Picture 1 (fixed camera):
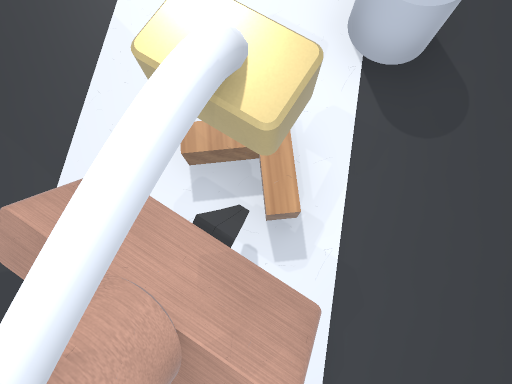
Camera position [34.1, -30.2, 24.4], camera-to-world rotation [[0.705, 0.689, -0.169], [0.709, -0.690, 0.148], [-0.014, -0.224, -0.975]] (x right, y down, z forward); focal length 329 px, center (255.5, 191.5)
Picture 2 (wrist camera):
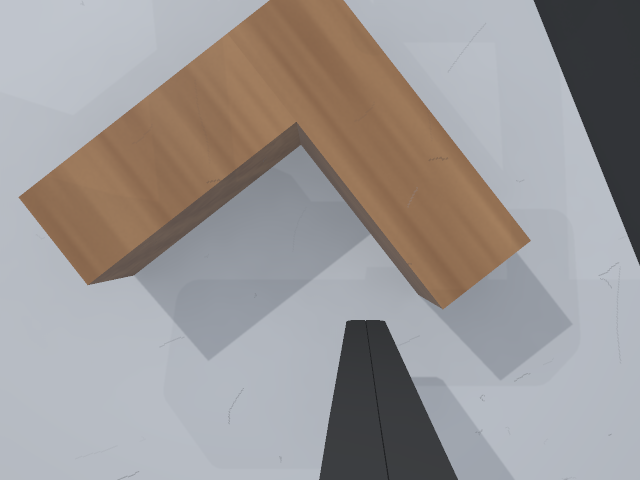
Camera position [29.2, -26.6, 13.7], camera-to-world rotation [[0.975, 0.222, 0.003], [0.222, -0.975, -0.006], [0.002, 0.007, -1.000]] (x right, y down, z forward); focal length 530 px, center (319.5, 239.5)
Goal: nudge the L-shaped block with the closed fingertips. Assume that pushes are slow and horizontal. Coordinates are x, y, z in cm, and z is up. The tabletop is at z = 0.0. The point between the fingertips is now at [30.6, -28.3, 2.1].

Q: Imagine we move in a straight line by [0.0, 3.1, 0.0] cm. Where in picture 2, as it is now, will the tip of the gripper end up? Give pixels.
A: [396, 189]

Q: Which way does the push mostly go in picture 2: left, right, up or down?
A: up

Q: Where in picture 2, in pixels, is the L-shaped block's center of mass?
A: [287, 156]

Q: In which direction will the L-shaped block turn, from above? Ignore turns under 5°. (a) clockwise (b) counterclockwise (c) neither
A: b
